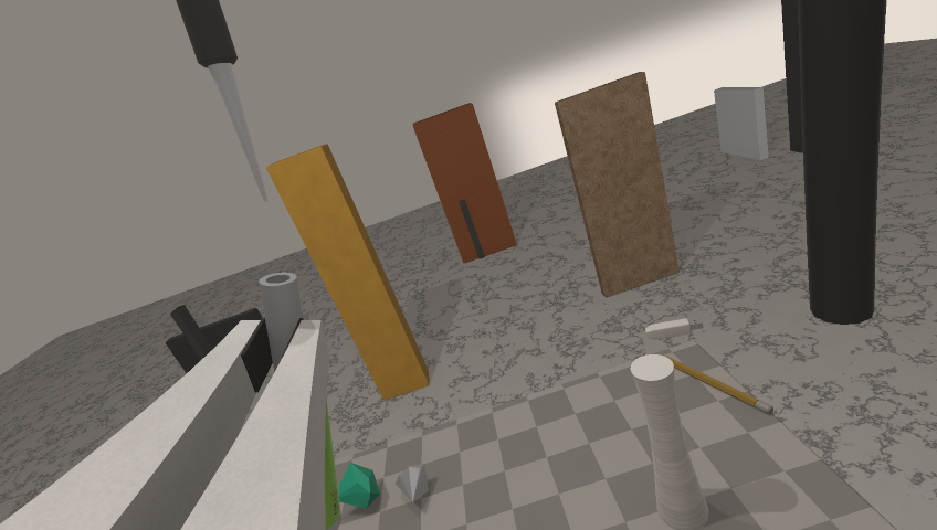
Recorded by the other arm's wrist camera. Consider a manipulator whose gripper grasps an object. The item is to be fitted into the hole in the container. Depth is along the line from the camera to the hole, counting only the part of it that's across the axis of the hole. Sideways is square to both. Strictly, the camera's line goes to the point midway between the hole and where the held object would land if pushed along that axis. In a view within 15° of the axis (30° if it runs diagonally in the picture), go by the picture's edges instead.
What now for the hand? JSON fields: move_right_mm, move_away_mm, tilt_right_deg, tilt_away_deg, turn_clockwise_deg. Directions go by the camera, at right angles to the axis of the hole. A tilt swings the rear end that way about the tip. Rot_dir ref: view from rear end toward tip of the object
{"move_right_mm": 0.0, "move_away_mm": 1.2, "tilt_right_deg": 9, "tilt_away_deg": -7, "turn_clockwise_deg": 0}
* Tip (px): (266, 201)
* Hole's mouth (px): (278, 278)
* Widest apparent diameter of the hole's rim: 25 px
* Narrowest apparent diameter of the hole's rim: 8 px
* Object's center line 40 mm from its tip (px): (207, 28)
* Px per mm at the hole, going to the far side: 1.3
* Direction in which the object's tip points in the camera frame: [0.19, 0.93, 0.32]
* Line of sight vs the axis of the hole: 69 degrees
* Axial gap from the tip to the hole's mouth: 22 mm
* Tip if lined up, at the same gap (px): (266, 200)
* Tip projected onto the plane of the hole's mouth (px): (278, 280)
